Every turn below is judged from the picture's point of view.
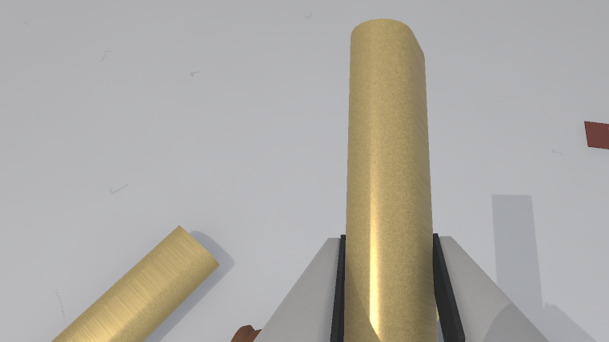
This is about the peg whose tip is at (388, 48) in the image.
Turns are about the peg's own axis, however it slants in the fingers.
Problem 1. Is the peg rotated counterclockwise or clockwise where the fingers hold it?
Counterclockwise
